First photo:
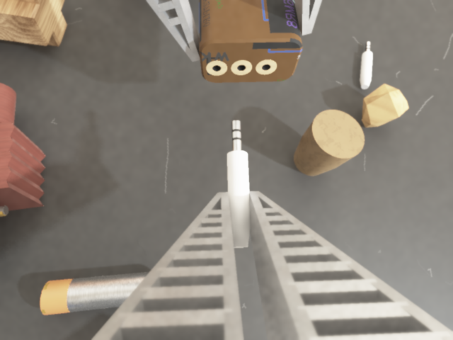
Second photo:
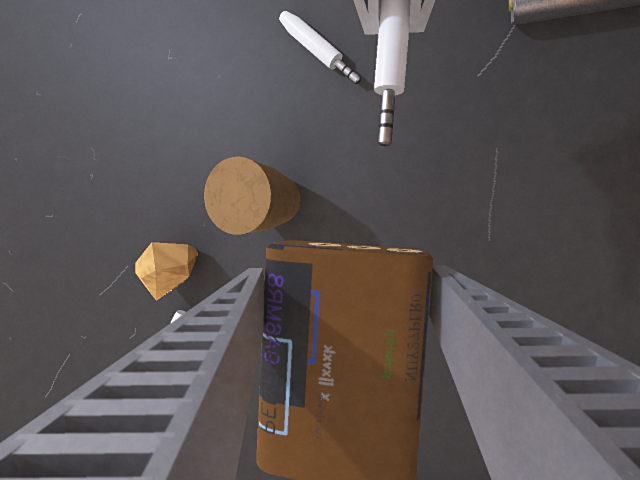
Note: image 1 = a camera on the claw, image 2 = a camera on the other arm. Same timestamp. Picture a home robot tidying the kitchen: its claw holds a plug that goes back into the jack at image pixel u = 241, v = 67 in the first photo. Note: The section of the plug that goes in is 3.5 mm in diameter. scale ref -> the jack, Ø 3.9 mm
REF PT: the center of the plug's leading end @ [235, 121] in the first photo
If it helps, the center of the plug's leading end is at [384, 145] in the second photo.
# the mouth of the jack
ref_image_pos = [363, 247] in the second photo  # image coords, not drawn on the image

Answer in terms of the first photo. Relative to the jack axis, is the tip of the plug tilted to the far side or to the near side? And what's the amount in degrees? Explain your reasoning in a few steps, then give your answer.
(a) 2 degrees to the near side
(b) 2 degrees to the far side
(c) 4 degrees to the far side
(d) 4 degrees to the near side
Tip at [235, 121]
30 mm back along its center line: [238, 196]
If it were straight, that would be at [239, 195]
The difference has a component of 1.0 px to the far side
At about 0.75 px/mm, that's 1.0 / 0.75 = 1.3 mm
Its tail end leans asin(1.3 / 30) = 2° that way, so its tip points to the near side
So: a
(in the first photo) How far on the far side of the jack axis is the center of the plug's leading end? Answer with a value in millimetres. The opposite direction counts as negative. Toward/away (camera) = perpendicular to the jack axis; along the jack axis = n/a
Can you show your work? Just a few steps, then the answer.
The first photo: tip at [235, 121], jack at [241, 67]
The second photo: tip at [384, 145], jack at [363, 247]
Let g be the gap along the axis, d the offset away from the first photo's camera, and s the offset to the right in the first photo
s ≈ -3.6 mm
In the first photo it looks 19.3 mm out along the axis: 0.75 g + 0.66 d + 0.01 s = 19.3
In the second photo it looks 26.7 mm out along the axis: 1.0 g + 0.08 d = 26.7
Solving: g = 26.8 mm, d = -1.1 mm
So: -1.1
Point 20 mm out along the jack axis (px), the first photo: [244, 107]
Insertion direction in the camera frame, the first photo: [-0.03, -0.94, 0.35]
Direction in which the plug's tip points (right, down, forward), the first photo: [-0.02, -0.95, 0.31]
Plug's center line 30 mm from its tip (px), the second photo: [394, 27]
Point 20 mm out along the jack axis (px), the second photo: [368, 172]
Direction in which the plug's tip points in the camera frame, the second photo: [-0.08, 1.00, 0.03]
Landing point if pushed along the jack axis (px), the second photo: [377, 248]
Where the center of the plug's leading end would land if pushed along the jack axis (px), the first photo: [233, 66]
